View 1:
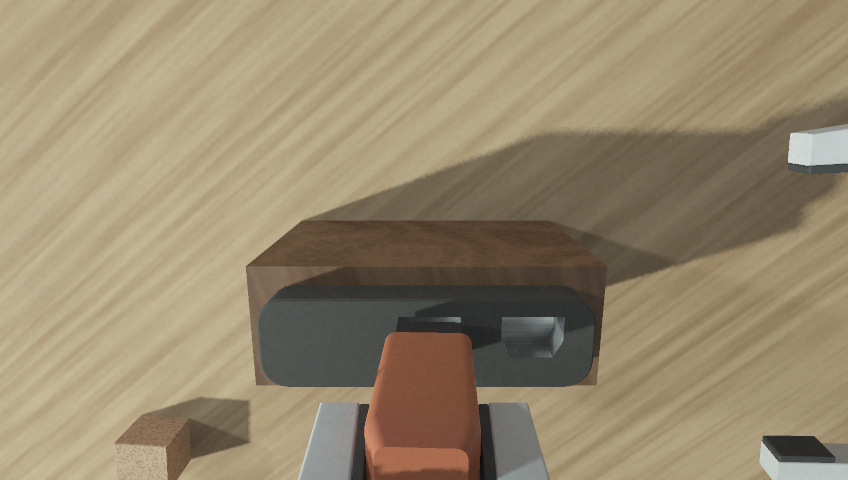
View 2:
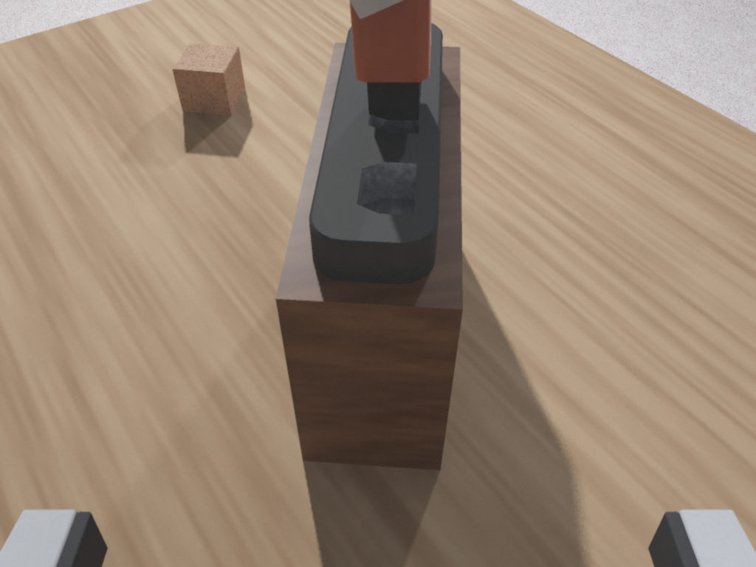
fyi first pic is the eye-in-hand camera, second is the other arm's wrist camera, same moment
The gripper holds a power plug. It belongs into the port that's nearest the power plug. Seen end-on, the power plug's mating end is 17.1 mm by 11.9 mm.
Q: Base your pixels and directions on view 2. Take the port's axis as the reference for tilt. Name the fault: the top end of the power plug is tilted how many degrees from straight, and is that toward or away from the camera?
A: 2 degrees away from the camera

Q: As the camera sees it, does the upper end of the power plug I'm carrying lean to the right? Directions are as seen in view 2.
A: No

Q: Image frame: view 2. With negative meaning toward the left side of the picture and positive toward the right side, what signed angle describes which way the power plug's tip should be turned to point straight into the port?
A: -3°
